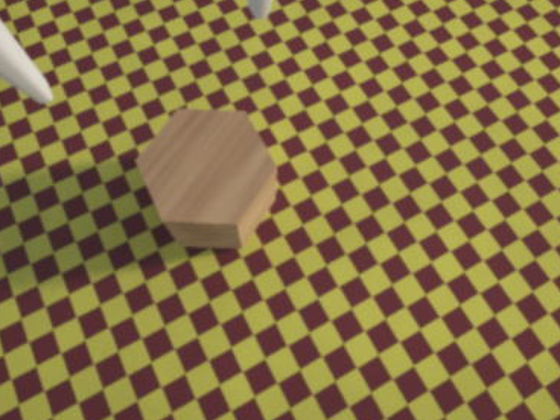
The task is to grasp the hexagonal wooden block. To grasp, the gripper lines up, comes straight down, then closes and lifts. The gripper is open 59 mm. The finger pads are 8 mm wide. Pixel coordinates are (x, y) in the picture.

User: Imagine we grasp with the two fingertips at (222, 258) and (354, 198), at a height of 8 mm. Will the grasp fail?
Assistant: Yes
